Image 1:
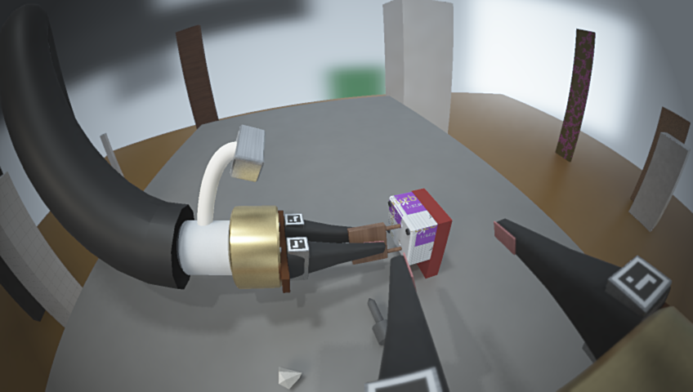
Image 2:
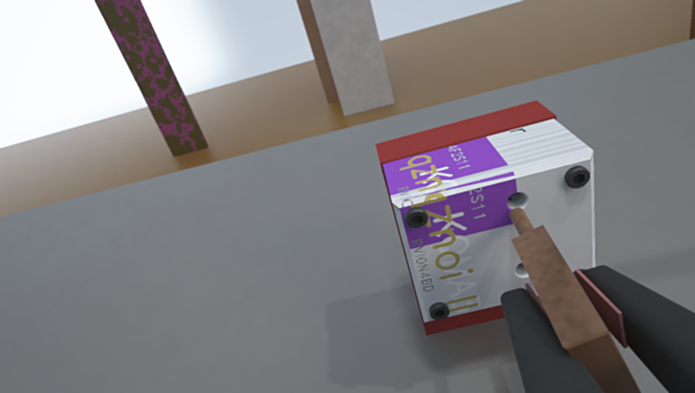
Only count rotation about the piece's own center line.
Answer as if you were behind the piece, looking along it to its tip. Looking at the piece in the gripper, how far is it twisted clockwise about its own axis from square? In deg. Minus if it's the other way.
-15
